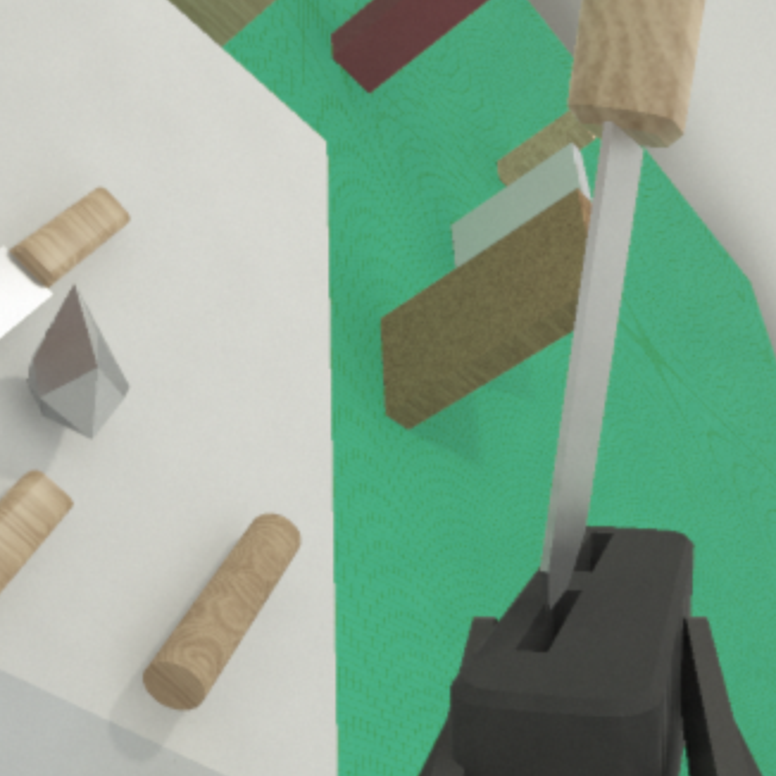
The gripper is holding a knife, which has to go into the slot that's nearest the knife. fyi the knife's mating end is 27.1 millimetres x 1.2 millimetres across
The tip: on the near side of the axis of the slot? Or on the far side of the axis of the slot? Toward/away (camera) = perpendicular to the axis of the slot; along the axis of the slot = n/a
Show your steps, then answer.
Tip at [557, 598], slot at [551, 617]
Gap along the axis ≈ 0.8 mm
Pushed straight in, it lands at [557, 603]
Its miss has a component of 14.6 px to the far side
Scale that way ≈ 1.96 px/mm
Offset = 14.6 / 1.96 = 7.4 mm
So: far side
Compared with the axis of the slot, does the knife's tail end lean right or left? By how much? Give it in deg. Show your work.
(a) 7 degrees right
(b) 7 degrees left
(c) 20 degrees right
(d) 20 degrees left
Tip at [557, 598]
50 mm back along its center line: [606, 265]
If it were straight, that would be at [564, 261]
The difference has a component of 42.3 px right
At about 7.03 px/mm, that's 42.3 / 7.03 = 6.0 mm
Its tail end leans asin(6.0 / 50) = 7° that way, so its tip points left
So: a
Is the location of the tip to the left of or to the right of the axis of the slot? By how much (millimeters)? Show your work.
Tip at [557, 598], slot at [551, 617]
Gap along the axis ≈ 0.8 mm
Pushed straight in, it lands at [557, 603]
Its miss has a component of 5.4 px right
Scale that way ≈ 6.68 px/mm
Offset = 5.4 / 6.68 = 0.8 mm
So: 0.8 mm right
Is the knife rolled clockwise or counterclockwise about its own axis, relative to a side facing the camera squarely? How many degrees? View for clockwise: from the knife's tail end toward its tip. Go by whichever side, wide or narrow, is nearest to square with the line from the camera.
10 degrees clockwise
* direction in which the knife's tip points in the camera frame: [-0.15, 0.96, 0.24]
